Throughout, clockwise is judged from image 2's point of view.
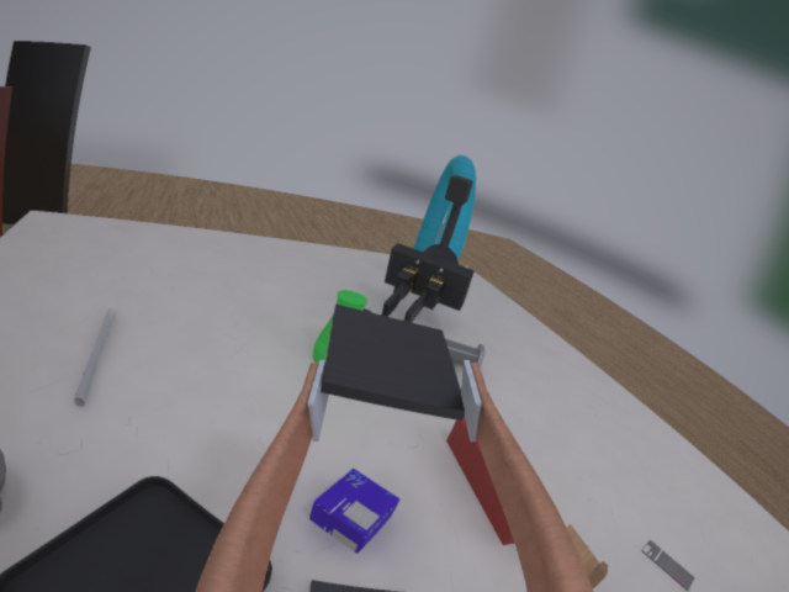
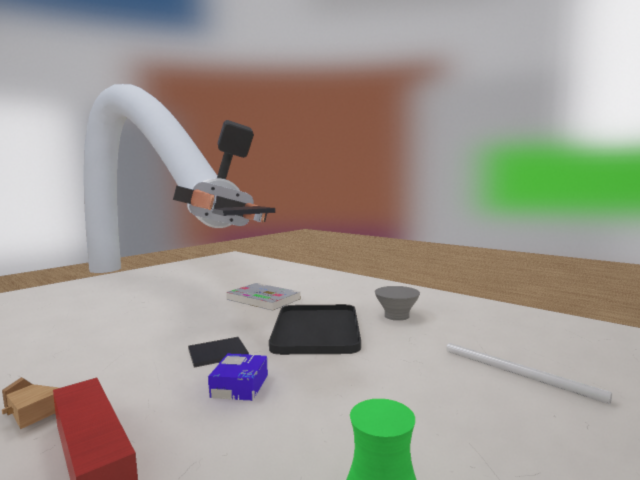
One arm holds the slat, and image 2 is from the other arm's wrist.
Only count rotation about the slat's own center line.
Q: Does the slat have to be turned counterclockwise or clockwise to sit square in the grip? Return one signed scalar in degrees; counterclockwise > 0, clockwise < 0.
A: -17
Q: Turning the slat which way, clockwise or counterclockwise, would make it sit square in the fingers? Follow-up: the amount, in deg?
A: 17° clockwise
